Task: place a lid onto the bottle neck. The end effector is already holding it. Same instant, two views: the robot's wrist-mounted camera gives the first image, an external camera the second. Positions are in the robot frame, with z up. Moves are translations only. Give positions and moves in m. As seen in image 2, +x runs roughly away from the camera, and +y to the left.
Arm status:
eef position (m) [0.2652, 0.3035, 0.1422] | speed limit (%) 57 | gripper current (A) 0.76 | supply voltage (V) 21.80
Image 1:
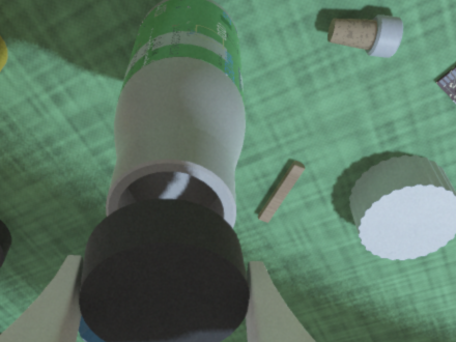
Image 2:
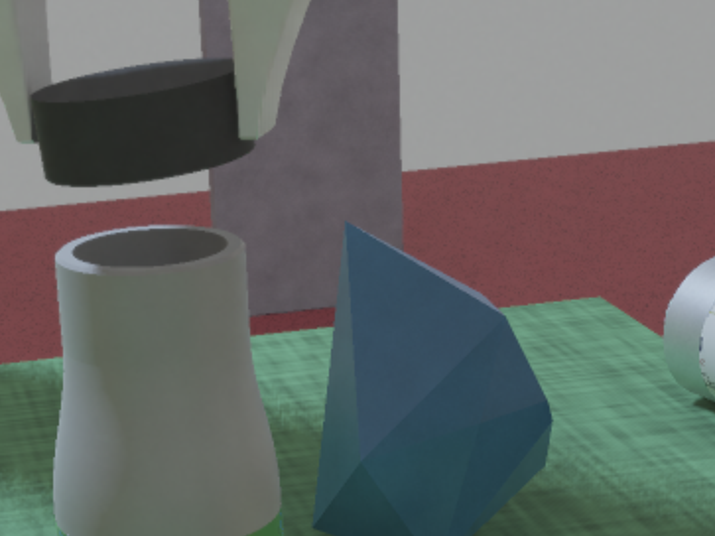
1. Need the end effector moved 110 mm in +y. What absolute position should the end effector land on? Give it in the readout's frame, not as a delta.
[0.2652, 0.4135, 0.1422]

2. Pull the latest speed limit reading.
57%
